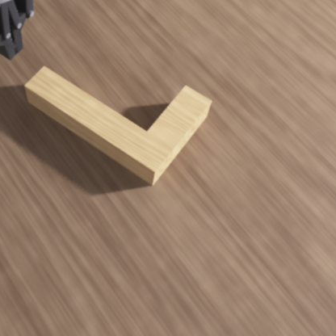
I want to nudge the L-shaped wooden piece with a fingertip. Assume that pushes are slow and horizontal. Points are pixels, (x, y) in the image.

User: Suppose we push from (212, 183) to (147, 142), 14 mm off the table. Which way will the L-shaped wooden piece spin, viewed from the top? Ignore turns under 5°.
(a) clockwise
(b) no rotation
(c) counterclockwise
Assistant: b
